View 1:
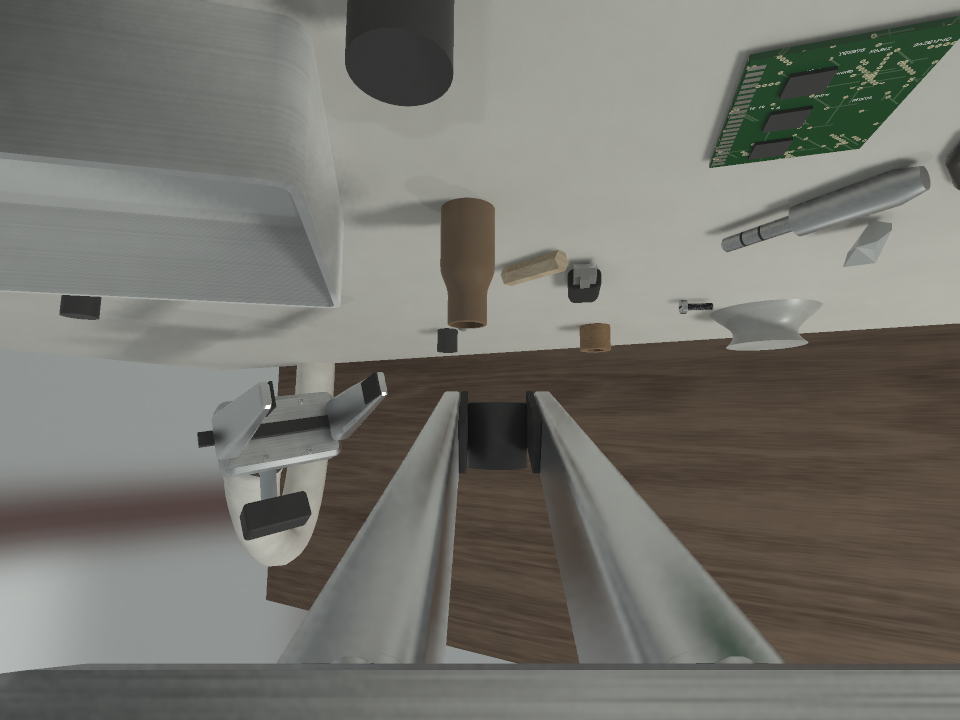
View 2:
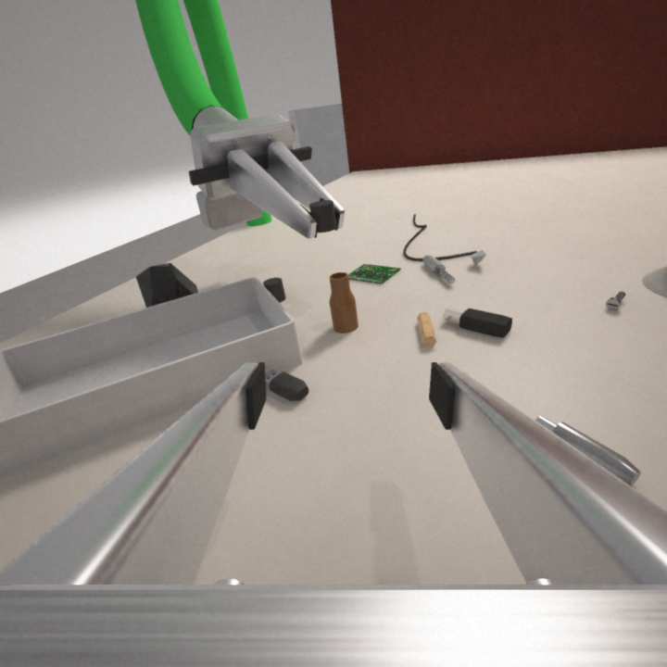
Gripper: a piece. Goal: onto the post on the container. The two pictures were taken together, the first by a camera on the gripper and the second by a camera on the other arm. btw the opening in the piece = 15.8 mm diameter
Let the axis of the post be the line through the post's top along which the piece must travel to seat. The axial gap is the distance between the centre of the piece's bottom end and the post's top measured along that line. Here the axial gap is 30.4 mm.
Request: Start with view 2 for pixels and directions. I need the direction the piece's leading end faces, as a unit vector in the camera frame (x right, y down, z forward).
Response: [0.14, 0.85, 0.51]
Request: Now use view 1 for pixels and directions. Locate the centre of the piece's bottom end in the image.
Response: (497,402)
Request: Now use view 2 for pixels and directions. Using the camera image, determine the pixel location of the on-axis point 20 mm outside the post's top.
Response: (335,251)
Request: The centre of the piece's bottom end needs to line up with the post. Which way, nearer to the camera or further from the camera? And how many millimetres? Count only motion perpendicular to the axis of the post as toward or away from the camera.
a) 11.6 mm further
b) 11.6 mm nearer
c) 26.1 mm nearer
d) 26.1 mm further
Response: c
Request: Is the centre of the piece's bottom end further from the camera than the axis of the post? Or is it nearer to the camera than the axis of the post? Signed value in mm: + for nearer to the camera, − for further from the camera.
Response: -26.1
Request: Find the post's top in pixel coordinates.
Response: (338,275)
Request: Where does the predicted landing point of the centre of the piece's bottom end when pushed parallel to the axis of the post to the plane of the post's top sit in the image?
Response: (330,265)
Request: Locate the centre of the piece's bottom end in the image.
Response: (325,229)
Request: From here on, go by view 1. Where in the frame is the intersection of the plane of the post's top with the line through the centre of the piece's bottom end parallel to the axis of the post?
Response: (497,310)
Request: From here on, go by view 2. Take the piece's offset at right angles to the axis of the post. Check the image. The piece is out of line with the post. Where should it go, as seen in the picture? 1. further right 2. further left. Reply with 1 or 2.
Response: 1
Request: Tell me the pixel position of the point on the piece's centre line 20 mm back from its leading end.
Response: (321,203)
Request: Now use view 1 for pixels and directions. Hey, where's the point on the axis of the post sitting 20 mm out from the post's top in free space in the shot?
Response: (466,377)
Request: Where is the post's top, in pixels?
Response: (467,325)
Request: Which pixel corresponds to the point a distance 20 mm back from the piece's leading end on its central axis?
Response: (497,465)
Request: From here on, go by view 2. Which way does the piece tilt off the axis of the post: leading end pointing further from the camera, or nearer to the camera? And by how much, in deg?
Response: 0.0°
